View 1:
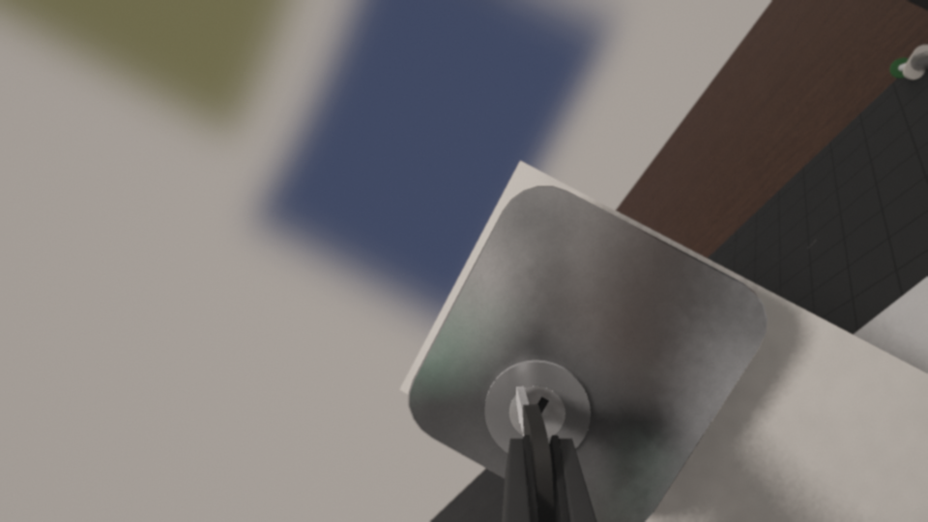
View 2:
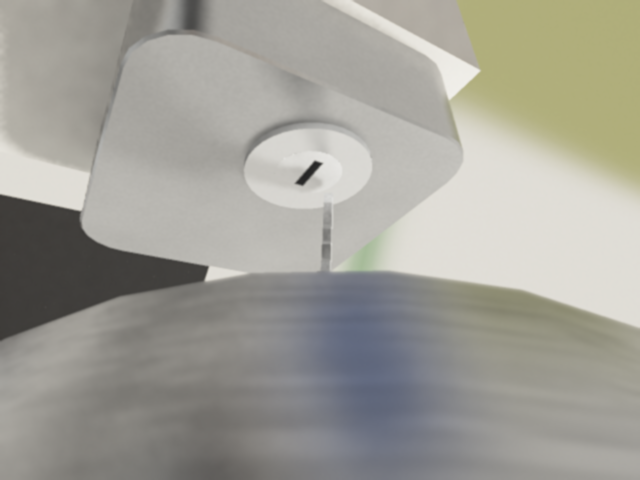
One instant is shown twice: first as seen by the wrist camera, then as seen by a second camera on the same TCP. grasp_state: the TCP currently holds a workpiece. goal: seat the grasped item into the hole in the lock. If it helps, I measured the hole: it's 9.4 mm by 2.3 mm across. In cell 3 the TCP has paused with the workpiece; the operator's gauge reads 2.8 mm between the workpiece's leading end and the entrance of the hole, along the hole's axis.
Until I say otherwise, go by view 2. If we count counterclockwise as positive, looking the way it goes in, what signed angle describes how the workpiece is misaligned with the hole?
32°

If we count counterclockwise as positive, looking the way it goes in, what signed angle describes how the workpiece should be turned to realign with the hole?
-32°

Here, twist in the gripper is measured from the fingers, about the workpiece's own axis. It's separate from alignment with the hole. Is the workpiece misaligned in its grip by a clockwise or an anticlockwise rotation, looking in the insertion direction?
Anticlockwise

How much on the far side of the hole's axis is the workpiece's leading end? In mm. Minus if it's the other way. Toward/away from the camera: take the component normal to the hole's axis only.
5.4

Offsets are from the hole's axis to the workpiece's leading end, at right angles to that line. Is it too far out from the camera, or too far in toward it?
Too far out from the camera, 5.4 mm.

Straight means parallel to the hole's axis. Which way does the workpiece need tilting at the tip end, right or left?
Left

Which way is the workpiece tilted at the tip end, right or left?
Right

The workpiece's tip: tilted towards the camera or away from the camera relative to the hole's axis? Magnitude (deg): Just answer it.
away, 3°

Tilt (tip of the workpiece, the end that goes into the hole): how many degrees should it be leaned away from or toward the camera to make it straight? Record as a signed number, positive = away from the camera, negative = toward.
-3°

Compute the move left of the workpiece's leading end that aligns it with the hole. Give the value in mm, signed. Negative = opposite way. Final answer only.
4.1

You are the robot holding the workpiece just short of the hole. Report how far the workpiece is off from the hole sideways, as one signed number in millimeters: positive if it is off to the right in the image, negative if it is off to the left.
+4.1 mm
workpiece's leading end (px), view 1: [519, 398]
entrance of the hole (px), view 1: [537, 413]
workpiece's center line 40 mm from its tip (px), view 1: [542, 485]
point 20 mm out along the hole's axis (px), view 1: [539, 447]
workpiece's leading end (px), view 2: [328, 196]
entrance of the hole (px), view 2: [308, 173]
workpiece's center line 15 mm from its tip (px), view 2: [326, 252]
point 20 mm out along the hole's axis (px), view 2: [313, 253]
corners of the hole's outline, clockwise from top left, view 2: [314, 159], [323, 162], [302, 186], [294, 183]
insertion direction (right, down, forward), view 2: [-0.07, -0.87, 0.49]
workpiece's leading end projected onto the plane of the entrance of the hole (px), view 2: [327, 186]
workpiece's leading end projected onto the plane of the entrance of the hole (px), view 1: [519, 394]

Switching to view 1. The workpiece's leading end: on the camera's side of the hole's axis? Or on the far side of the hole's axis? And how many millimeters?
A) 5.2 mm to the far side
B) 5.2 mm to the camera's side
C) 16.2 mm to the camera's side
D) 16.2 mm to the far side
B

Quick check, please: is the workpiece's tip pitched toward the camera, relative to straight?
Yes

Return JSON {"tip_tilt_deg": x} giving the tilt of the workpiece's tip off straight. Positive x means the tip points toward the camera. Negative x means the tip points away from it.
{"tip_tilt_deg": 3}

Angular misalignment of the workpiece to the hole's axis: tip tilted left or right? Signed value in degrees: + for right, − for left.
-6

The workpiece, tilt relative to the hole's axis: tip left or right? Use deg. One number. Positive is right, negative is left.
-6
